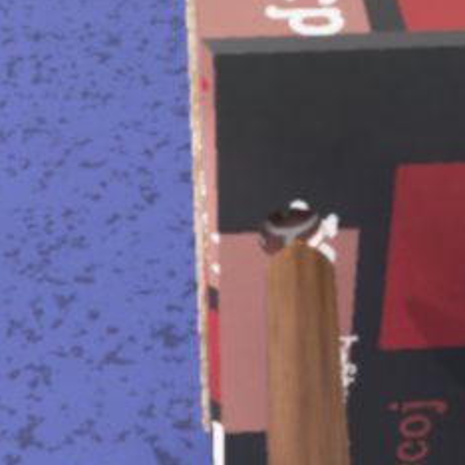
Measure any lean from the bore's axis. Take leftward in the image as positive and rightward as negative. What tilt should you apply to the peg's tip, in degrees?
4°
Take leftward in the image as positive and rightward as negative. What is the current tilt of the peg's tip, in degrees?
-4°
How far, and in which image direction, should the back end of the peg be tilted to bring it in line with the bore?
4° to the right
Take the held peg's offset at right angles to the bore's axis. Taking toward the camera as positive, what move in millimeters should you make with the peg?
-4.8 mm
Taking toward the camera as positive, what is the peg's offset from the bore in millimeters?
4.8 mm
